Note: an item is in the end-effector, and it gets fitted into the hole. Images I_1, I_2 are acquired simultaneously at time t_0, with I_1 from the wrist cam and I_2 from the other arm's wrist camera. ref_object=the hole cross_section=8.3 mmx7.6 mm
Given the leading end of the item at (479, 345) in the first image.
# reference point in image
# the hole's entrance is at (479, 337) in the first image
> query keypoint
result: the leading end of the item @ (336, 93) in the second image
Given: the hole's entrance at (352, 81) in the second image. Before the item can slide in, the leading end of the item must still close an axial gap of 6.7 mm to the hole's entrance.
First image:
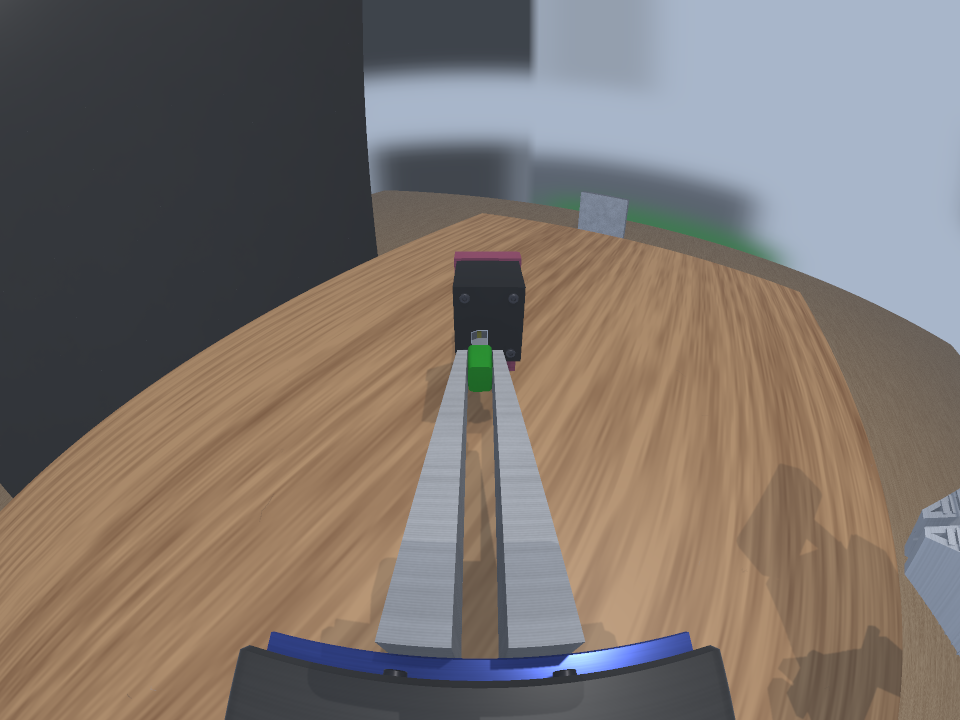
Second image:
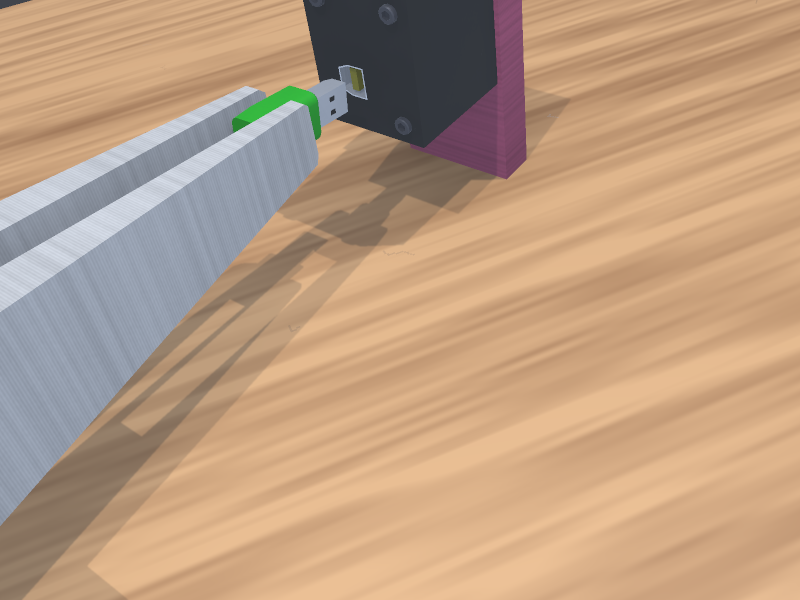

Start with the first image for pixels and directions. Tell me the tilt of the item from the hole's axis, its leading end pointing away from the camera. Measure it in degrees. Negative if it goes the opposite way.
7
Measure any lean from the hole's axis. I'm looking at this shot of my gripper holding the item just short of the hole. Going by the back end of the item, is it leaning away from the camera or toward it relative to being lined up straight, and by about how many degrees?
Toward the camera, 7°
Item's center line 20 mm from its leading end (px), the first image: (479, 365)
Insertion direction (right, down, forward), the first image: [0.00, -0.58, 0.81]
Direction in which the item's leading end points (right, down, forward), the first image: [-0.01, -0.47, 0.88]
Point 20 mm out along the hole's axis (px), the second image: (301, 119)
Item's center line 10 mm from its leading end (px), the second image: (310, 108)
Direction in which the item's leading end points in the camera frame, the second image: [0.61, -0.51, 0.61]
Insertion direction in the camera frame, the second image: [0.61, -0.60, 0.52]
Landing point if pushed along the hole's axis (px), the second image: (352, 81)
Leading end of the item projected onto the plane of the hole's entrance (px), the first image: (479, 337)
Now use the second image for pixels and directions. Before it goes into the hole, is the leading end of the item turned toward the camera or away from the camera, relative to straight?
away
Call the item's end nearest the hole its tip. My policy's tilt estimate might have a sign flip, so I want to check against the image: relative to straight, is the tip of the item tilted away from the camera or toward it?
The tip is tilted away from the camera.
